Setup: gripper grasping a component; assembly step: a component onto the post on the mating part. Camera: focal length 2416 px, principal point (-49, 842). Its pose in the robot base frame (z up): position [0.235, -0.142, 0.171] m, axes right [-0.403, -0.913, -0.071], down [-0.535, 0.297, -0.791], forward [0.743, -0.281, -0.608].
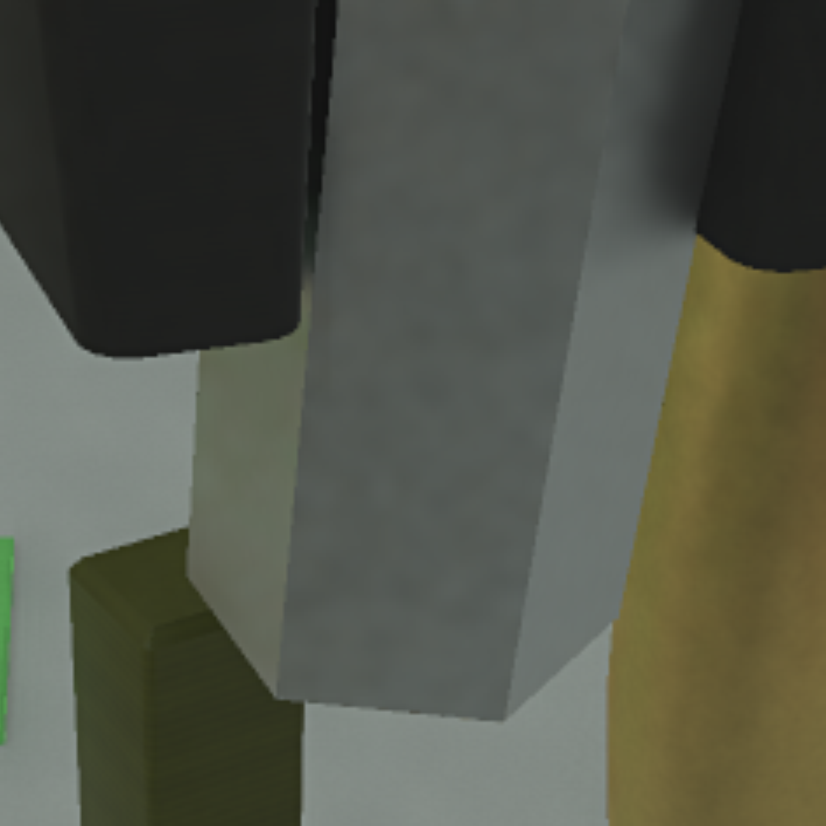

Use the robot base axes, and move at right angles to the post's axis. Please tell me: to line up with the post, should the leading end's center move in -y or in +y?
+y

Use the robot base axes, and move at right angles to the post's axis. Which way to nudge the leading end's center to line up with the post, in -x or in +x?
+x

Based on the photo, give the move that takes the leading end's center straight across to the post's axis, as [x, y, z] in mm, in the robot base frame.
[10.4, 6.2, 0.0]

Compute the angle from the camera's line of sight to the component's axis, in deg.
55°

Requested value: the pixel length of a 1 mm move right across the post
19.3

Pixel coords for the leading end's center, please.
(399, 600)

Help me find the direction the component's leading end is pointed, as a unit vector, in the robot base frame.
[0.09, 0.02, -1.00]

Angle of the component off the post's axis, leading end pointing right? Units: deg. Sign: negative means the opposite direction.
-3

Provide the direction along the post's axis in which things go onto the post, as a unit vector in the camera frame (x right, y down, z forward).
[0.07, 0.79, 0.61]

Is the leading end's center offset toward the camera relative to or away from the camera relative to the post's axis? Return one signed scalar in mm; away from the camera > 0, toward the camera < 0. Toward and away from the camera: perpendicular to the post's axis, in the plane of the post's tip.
-5.8

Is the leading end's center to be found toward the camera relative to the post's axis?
yes

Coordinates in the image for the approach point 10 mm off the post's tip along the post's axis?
(183, 397)

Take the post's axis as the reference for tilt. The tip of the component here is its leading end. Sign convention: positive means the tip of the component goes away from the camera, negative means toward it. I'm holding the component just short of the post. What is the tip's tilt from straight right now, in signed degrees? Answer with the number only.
4

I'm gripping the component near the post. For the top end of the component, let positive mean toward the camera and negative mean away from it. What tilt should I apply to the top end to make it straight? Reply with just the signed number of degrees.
-4

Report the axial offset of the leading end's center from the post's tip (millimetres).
1.8 mm

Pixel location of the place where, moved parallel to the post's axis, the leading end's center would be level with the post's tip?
(397, 632)

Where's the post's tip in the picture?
(185, 570)

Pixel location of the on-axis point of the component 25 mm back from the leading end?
(461, 117)

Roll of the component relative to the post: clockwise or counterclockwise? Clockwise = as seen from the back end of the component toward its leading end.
clockwise

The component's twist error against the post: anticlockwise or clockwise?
The twist error is clockwise.

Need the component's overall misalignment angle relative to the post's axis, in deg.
5°
